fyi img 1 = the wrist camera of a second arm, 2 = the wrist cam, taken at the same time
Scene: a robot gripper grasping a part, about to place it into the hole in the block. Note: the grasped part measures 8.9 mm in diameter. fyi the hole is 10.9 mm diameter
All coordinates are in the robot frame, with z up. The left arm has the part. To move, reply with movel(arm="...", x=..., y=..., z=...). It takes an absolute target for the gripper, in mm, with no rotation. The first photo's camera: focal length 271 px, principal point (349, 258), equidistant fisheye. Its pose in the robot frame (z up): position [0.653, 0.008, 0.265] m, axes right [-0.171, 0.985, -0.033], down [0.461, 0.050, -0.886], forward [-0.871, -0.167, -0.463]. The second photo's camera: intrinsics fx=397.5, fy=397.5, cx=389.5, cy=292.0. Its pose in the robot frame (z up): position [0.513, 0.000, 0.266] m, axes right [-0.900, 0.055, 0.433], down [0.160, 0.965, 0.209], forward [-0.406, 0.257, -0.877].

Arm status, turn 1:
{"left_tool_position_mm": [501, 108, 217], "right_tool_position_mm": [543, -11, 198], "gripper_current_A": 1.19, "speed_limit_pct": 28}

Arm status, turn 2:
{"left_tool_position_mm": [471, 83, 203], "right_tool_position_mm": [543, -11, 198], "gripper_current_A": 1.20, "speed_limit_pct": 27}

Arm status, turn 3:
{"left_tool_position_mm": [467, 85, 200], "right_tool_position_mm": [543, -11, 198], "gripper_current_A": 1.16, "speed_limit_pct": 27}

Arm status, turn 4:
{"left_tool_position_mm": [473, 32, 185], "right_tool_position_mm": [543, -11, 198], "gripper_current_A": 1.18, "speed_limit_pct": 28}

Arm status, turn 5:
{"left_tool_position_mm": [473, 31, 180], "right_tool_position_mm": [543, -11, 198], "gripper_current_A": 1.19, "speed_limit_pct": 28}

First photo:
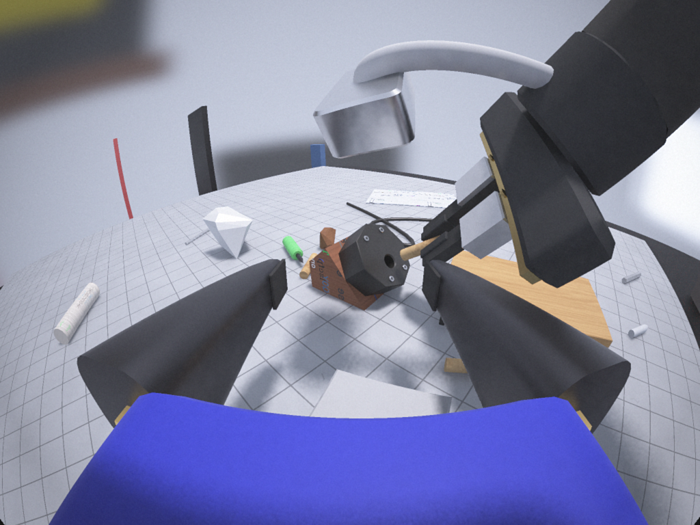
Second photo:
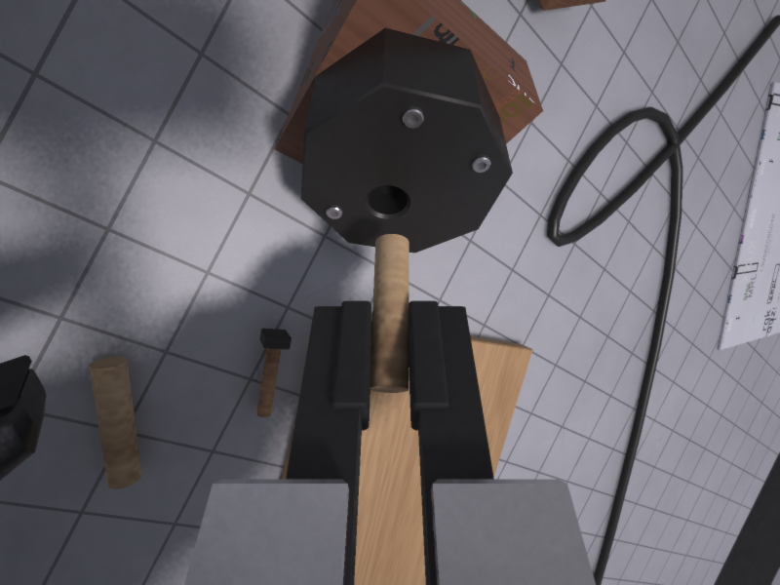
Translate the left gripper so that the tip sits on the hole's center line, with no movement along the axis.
movel(arm="left", x=475, y=29, z=181)

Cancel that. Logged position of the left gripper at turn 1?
[501, 108, 217]
